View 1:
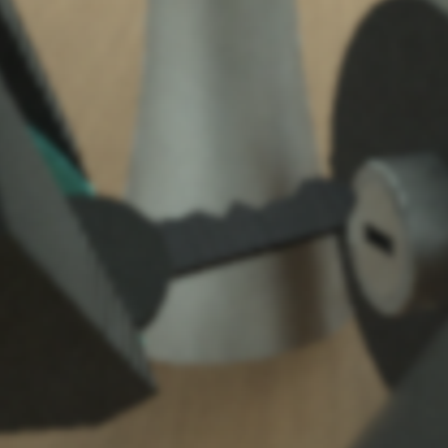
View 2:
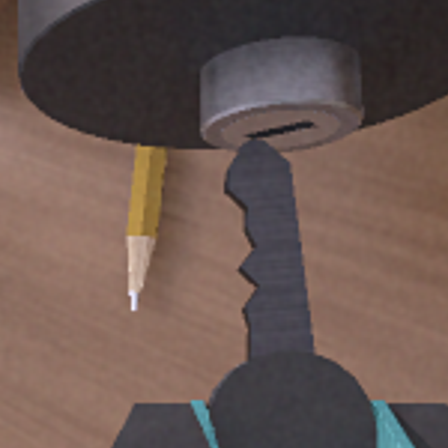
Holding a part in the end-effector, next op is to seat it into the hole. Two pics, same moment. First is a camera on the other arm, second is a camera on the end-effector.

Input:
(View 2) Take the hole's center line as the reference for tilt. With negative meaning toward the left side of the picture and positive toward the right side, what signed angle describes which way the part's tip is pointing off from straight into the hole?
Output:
-5°

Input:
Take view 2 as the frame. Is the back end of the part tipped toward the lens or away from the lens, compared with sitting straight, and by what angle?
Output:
Away from the lens, 2°

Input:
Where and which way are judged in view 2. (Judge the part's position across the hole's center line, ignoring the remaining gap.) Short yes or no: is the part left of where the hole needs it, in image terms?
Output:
Yes

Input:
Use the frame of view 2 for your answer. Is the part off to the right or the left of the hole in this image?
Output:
The left

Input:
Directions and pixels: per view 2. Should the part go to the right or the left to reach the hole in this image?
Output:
The right

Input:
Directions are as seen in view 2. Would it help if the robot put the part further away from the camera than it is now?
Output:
Yes

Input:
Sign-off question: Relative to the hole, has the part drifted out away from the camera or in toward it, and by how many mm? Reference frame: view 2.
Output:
In toward the camera, 5 mm
